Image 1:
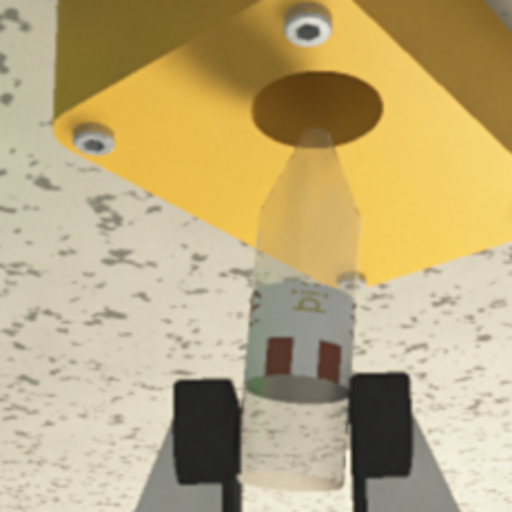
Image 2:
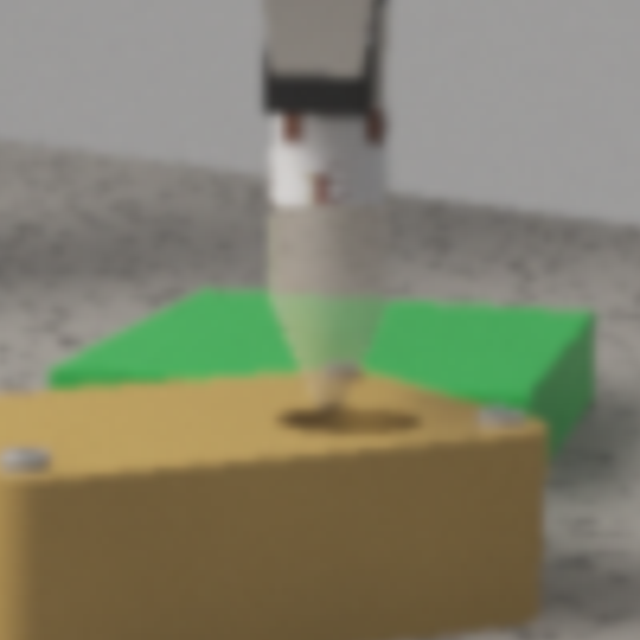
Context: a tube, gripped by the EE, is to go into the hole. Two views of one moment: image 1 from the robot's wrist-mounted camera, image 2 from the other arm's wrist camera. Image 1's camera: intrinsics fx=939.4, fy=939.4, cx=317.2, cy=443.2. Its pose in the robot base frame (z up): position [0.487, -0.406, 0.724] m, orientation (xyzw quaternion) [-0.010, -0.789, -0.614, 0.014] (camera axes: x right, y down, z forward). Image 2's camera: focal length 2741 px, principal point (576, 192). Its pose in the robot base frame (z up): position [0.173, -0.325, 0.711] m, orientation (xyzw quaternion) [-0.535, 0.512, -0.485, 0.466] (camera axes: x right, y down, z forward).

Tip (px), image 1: (317, 135)
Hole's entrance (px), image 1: (317, 112)
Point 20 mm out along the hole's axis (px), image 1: (322, 256)
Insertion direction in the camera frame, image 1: [-0.03, -0.97, 0.25]
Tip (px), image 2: (329, 404)
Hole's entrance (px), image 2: (349, 420)
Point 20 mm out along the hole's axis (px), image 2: (355, 248)
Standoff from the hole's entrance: 2 mm
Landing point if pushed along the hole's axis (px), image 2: (329, 419)
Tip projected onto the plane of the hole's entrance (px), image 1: (316, 123)
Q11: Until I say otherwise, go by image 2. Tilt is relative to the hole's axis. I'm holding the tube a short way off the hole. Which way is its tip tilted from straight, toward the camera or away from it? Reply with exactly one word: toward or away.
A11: toward
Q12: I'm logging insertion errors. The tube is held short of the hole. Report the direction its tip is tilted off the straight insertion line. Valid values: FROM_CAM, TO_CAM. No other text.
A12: TO_CAM
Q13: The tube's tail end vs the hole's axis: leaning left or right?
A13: Left
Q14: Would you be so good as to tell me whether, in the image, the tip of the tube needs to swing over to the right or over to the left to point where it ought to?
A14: It needs to swing 2° over to the left.
